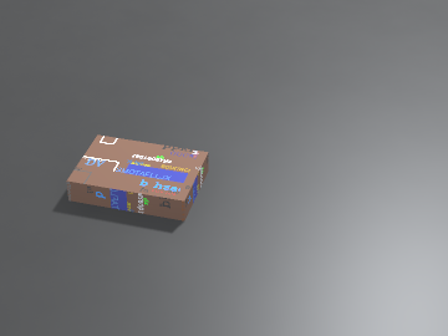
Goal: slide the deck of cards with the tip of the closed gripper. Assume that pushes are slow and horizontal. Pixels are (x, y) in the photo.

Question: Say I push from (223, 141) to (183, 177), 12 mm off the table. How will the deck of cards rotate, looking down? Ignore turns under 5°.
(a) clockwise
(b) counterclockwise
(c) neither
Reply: a
